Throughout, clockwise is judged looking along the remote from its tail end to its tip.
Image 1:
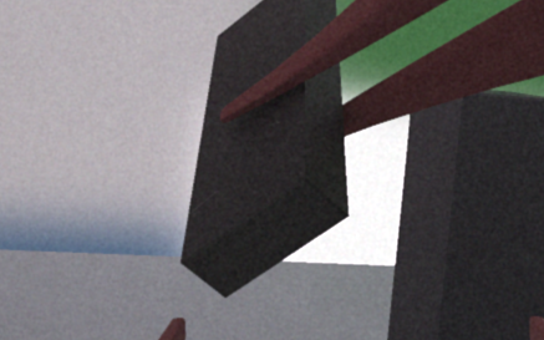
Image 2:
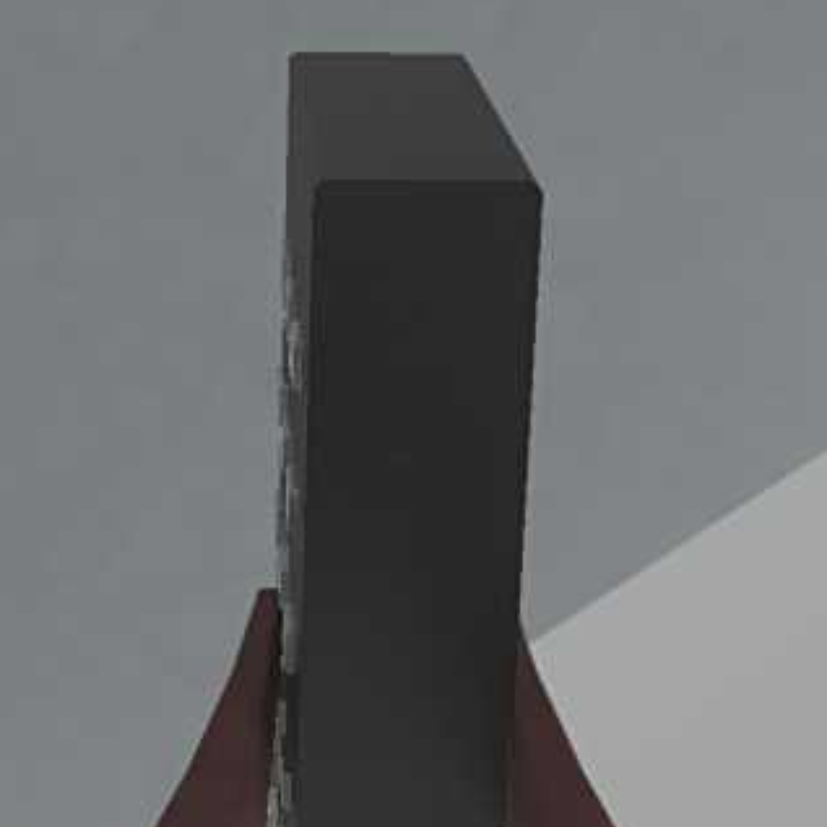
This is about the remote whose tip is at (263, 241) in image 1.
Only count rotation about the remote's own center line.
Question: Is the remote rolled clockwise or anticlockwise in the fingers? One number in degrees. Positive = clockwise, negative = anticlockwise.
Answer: 5
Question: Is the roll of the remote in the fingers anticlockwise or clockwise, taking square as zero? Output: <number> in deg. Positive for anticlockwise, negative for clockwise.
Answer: -5
